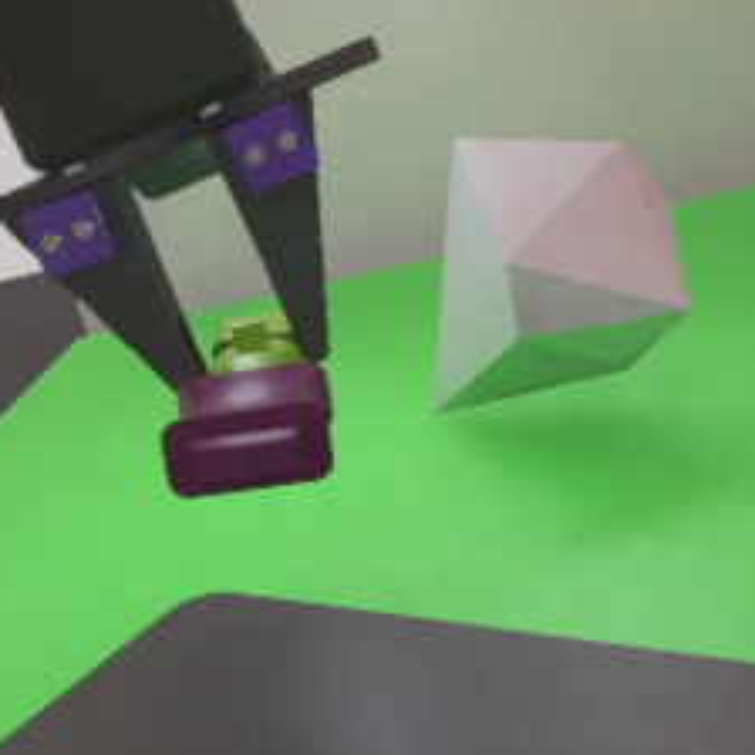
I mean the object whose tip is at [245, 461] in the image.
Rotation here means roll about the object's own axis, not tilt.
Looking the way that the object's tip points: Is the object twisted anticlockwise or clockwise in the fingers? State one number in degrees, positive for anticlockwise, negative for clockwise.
15
